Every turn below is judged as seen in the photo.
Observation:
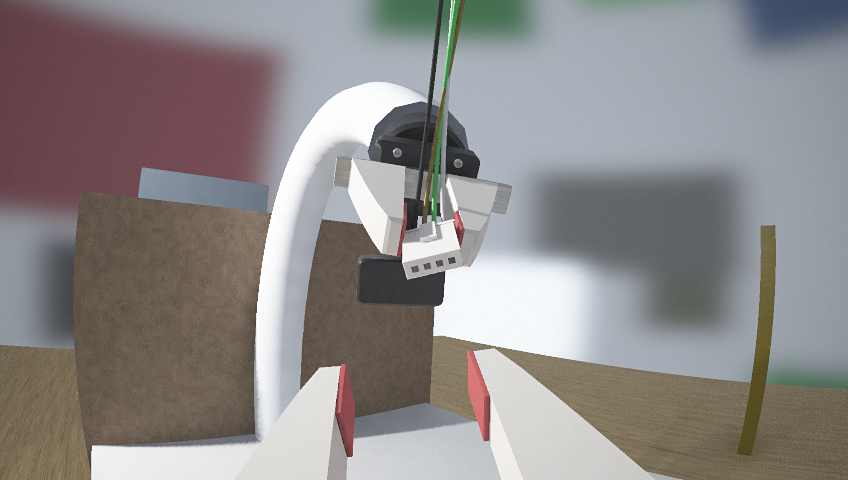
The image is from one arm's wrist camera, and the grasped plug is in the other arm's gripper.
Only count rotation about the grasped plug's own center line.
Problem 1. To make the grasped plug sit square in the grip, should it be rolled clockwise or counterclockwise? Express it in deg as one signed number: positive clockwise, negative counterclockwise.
25
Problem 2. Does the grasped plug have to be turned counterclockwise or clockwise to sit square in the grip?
Clockwise
